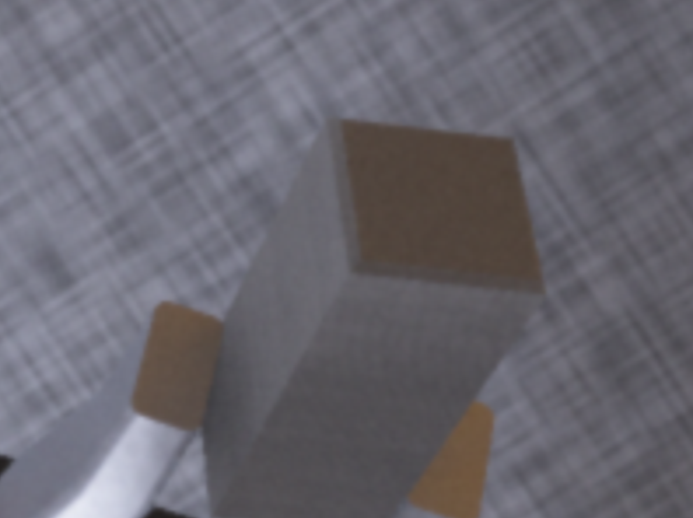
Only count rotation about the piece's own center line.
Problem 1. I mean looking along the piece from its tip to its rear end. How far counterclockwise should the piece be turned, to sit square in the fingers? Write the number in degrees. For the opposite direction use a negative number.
-15
